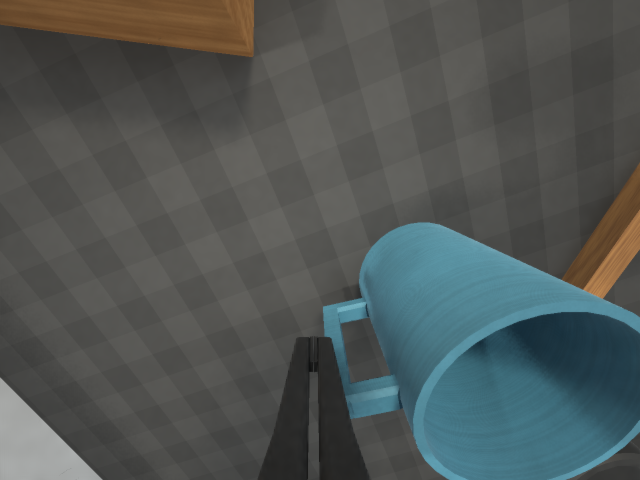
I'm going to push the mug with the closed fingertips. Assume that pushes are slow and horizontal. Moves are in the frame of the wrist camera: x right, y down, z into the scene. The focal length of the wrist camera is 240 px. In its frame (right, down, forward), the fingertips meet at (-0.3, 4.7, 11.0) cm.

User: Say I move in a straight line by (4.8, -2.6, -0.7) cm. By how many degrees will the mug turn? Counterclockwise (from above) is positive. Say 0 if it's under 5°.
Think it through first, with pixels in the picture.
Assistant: The push goes from (313, 341) to (423, 288).
In the picture, it goes mostly right.
The center of mass is at (435, 314). Projected to the push's height, it's at (459, 342).
The push's line passes above the center of mass.
Pushing right, above the center of mass, turns it clockwise.
Answer: -24

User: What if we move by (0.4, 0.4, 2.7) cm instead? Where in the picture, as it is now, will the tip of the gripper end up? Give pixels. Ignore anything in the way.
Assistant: (322, 328)

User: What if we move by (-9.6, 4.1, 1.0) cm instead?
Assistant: (124, 414)

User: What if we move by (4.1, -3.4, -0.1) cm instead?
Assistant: (404, 266)

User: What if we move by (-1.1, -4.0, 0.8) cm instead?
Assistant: (291, 254)

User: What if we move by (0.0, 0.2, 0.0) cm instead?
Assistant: (313, 344)

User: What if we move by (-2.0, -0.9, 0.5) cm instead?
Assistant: (273, 317)
